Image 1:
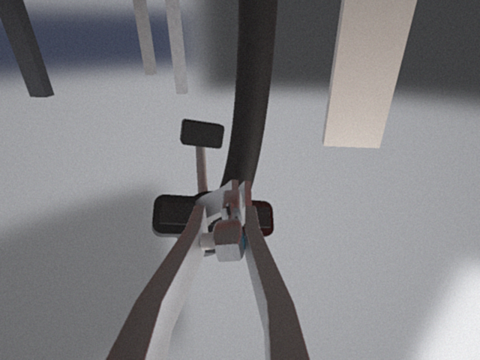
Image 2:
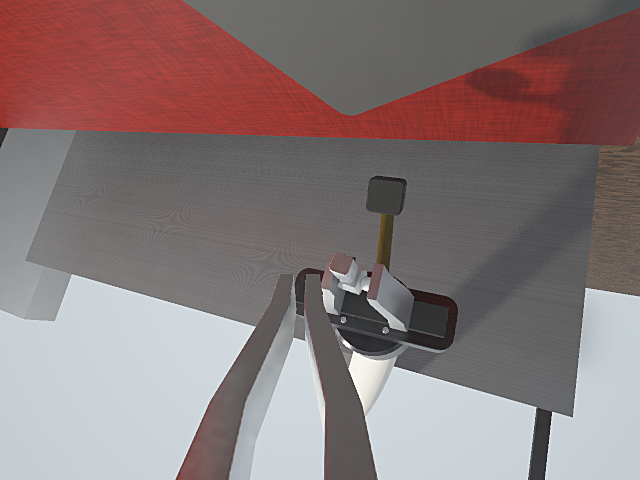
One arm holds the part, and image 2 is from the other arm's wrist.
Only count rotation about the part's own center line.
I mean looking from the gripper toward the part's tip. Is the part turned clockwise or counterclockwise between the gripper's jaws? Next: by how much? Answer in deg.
Counterclockwise, 6.9°
